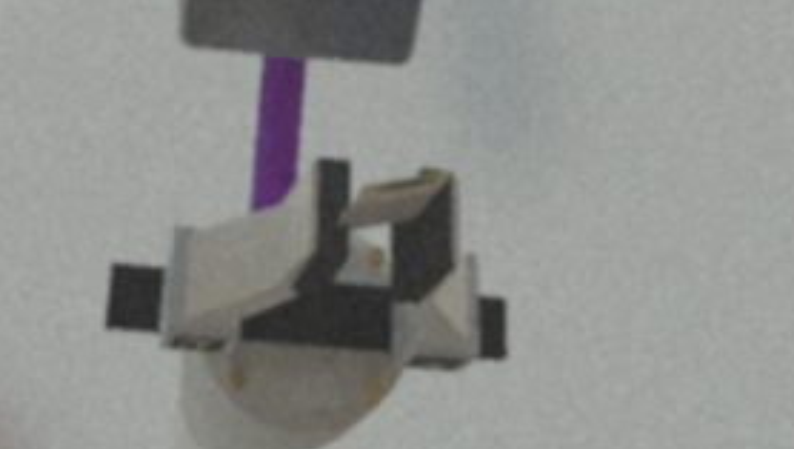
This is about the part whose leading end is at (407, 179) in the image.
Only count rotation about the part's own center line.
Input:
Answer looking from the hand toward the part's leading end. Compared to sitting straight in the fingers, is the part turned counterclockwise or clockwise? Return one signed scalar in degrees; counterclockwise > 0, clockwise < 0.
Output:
-16
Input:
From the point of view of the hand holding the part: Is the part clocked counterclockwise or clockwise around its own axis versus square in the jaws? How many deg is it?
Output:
16° clockwise
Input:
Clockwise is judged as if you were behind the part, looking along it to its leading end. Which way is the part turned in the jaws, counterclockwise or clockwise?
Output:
clockwise
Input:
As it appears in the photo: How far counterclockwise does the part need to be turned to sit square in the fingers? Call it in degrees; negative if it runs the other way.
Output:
-16
